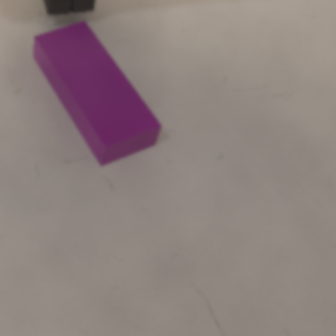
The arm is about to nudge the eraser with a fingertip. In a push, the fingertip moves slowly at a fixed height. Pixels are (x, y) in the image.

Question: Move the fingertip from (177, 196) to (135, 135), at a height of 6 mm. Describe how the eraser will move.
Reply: It slides along with almost no turn.
